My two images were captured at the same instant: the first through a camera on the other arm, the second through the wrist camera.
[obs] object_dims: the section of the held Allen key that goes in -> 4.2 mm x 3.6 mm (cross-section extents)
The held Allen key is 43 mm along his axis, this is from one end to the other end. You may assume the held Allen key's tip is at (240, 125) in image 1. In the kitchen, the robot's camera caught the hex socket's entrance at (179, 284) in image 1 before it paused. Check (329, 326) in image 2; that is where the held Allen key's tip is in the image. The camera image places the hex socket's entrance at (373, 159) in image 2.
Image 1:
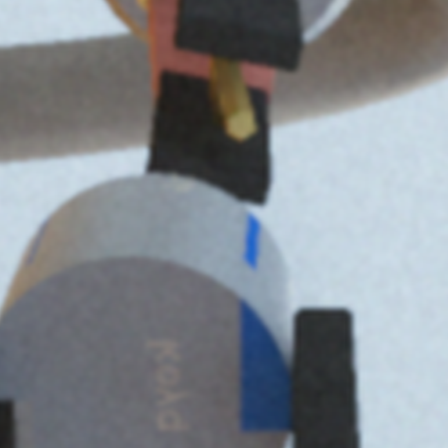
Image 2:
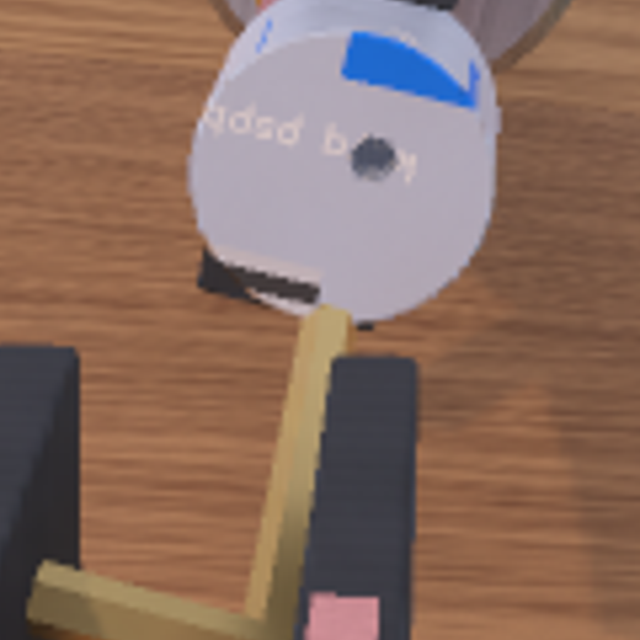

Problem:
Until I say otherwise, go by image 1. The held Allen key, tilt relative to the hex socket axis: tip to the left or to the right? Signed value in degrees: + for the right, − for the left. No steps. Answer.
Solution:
+6.9
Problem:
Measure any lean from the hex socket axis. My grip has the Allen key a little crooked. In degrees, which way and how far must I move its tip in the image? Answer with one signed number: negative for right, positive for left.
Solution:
6.9°
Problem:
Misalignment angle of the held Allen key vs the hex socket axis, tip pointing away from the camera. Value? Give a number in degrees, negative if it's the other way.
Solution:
0.0
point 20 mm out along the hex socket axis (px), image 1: (192, 212)
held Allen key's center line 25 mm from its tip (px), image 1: (227, 68)
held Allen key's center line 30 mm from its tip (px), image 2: (289, 556)
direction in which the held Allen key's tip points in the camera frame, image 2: [0.04, -0.31, 0.95]
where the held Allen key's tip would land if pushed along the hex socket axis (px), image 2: (372, 116)
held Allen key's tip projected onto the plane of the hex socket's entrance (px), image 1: (219, 293)
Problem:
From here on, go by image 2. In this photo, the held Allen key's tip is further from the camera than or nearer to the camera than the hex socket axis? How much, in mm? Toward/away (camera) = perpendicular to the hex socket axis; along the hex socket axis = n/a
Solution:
nearer, 4.2 mm
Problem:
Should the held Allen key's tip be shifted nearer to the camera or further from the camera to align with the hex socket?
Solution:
further
